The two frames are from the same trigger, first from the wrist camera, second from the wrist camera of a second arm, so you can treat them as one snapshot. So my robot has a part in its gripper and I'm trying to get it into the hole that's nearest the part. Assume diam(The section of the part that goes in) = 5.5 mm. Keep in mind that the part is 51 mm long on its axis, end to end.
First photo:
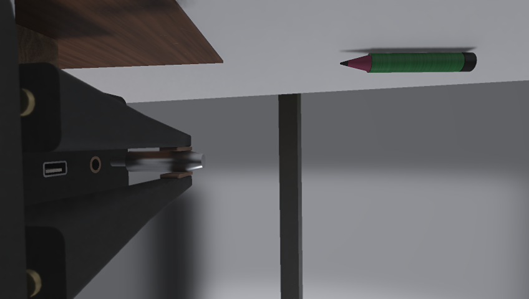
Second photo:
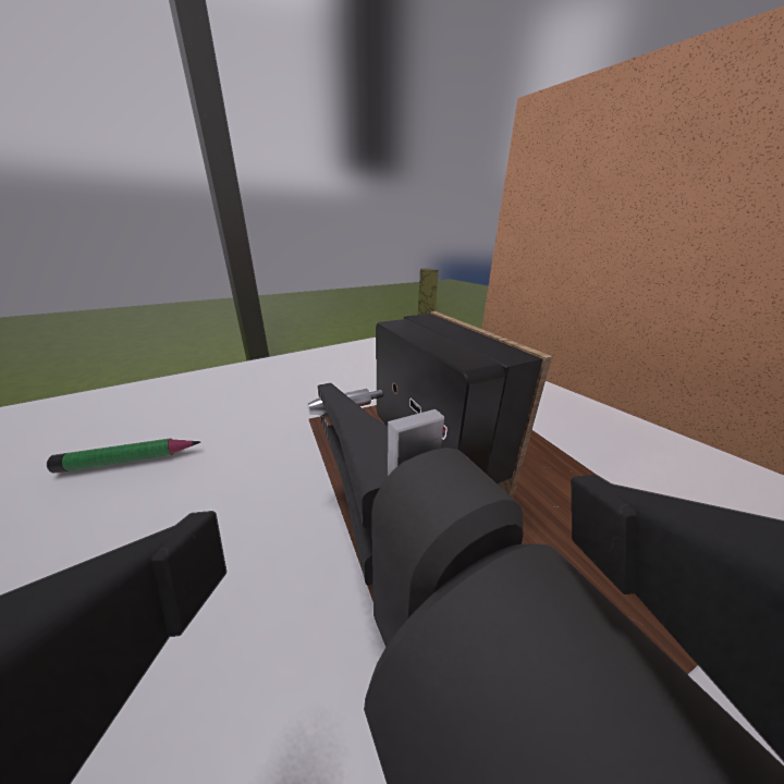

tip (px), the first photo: (111, 161)
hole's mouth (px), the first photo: (95, 164)
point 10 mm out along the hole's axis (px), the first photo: (112, 164)
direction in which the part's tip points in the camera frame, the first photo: [-0.99, 0.01, 0.14]
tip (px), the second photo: (382, 393)
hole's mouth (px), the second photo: (394, 388)
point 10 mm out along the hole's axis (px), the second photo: (382, 391)
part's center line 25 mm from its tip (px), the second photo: (348, 400)
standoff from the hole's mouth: 10 mm
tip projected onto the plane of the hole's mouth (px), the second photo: (395, 390)
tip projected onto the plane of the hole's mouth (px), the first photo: (95, 161)
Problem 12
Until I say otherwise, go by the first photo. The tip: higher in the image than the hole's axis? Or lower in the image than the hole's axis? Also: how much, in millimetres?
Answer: 2 mm higher
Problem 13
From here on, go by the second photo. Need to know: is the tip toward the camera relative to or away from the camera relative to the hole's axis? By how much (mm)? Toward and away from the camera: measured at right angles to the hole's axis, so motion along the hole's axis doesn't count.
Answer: 1 mm away
